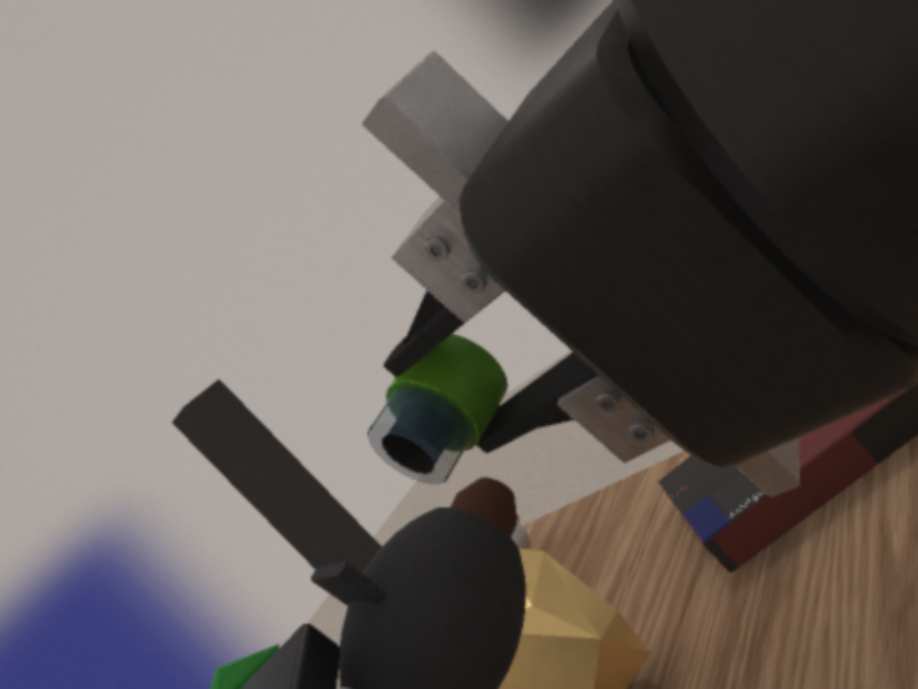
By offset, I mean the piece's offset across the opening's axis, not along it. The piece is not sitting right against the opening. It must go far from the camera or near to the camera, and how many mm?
Far from the camera, by 23 mm.

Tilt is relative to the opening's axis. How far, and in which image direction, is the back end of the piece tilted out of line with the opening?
3° to the right

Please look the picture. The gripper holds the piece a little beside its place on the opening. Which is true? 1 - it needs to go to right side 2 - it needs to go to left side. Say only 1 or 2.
2

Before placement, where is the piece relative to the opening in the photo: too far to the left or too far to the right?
It's too far to the right.

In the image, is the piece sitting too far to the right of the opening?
Yes
